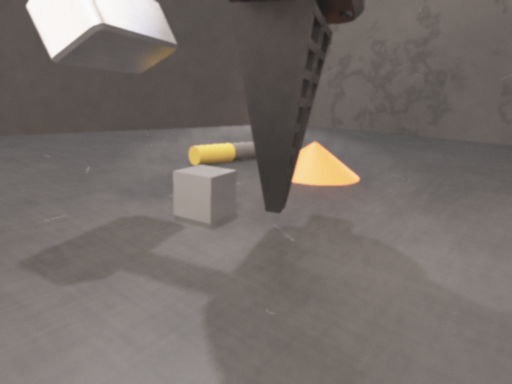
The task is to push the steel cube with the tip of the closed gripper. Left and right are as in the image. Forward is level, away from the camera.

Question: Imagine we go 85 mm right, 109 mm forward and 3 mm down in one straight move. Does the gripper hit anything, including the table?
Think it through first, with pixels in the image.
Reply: Path of the gripper's tip: (275, 209) to (380, 173)
Height above the table: 11 mm to 8 mm
Nothing is in the way.
Answer: No.
